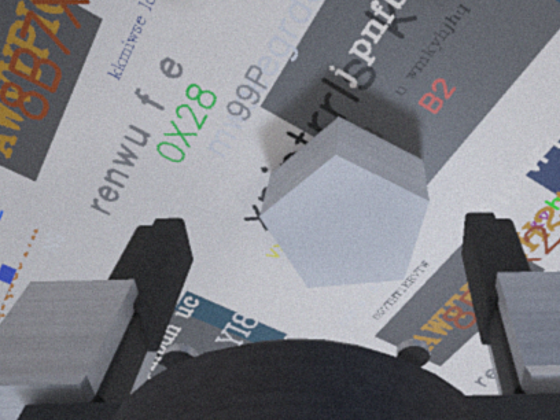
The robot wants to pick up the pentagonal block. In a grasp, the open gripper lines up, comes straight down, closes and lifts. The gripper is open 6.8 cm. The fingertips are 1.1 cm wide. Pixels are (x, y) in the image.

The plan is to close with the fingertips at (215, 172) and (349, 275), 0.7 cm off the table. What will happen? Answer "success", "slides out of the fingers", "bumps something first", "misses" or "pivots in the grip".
slides out of the fingers
